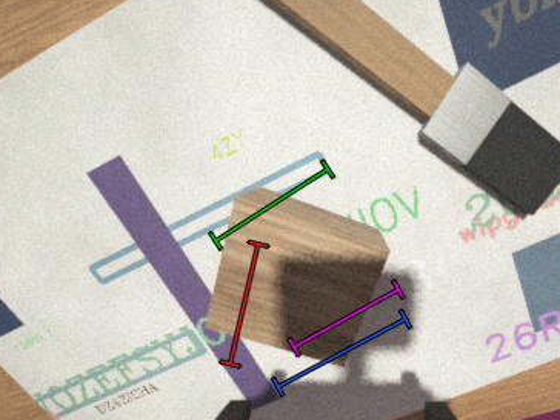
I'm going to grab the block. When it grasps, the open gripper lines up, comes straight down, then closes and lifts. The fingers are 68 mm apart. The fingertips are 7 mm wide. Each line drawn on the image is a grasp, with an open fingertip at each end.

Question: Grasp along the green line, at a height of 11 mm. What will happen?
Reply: It slips out as the fingers close.
